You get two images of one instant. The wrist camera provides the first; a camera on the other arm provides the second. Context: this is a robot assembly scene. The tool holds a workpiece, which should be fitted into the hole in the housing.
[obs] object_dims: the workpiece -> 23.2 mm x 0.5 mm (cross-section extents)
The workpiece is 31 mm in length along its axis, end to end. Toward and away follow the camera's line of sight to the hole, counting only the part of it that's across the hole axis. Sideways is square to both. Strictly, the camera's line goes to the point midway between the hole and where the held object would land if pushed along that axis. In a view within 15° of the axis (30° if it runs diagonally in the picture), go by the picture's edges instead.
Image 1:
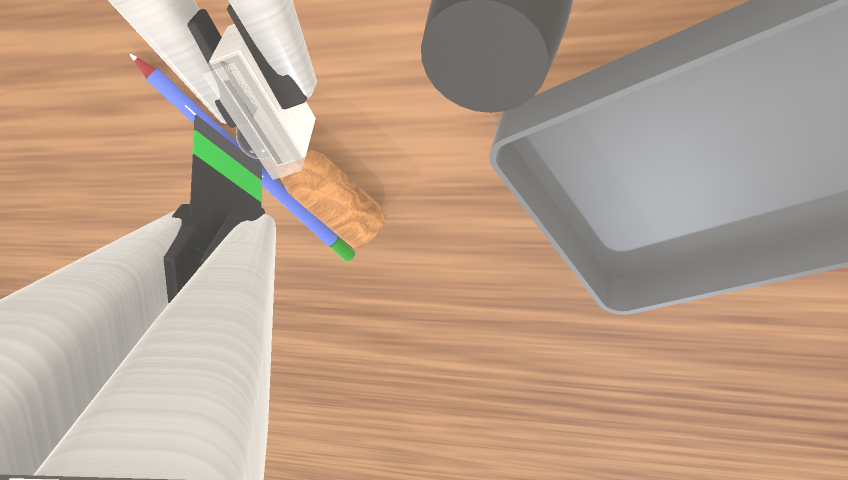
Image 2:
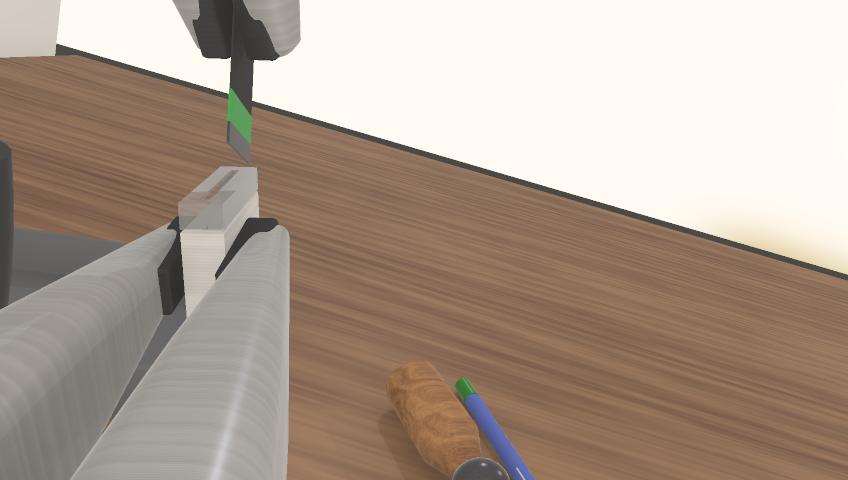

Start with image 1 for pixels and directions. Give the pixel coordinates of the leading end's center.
(230, 142)
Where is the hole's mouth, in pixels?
(254, 124)
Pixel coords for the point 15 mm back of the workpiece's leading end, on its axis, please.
(228, 199)
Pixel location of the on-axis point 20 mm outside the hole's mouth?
(234, 177)
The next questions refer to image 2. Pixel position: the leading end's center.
(239, 153)
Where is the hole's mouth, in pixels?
(221, 183)
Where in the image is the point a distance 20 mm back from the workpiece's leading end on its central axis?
(243, 54)
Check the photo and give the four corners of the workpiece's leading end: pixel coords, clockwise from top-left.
(227, 143), (229, 143), (249, 163), (247, 162)
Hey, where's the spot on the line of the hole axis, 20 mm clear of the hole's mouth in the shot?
(215, 82)
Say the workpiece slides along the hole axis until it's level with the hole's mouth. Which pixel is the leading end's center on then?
(240, 185)
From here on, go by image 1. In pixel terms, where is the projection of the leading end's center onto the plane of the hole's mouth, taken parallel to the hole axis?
(236, 126)
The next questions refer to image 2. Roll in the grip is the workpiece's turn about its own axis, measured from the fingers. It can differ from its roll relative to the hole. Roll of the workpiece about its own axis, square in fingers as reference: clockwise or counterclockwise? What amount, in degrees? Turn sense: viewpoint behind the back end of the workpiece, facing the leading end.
Counterclockwise, 27 deg
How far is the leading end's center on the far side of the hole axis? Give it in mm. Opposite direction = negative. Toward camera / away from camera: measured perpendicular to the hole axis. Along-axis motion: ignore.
-2
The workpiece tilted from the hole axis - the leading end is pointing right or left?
Left
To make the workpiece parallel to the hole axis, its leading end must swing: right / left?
Right
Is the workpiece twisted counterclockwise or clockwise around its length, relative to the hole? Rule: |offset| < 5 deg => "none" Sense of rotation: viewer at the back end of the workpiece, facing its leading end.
none
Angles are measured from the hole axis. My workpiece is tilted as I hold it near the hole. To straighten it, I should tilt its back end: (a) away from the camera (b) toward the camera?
b
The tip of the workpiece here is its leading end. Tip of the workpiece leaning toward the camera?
Yes
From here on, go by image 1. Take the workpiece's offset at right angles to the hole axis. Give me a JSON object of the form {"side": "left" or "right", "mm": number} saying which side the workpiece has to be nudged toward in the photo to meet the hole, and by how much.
{"side": "right", "mm": 4}
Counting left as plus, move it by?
-4 mm
